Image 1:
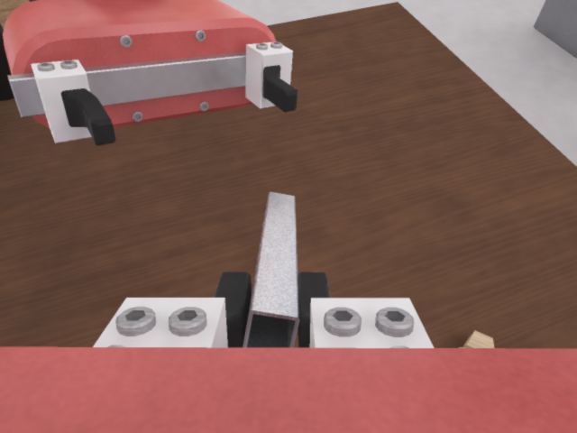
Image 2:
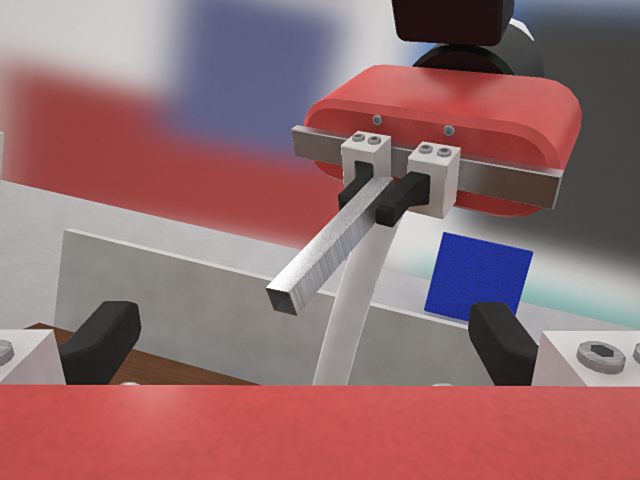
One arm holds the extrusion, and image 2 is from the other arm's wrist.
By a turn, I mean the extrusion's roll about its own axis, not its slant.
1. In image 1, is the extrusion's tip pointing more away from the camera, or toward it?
away
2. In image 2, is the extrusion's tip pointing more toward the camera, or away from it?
toward
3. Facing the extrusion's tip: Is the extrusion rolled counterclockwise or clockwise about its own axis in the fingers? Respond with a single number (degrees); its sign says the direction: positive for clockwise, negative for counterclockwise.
-10.5
